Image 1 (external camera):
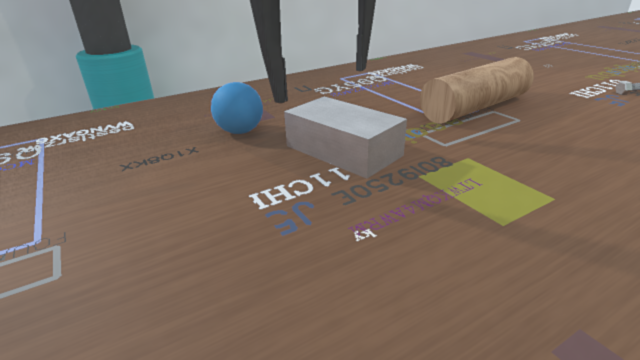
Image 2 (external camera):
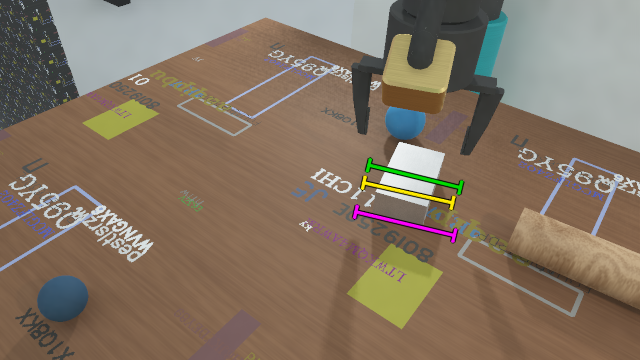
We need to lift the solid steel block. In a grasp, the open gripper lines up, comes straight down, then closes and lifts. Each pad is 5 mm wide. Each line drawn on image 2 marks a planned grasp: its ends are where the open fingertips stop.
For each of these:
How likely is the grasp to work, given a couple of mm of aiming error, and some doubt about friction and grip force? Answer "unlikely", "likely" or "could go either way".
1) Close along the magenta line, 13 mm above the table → unlikely
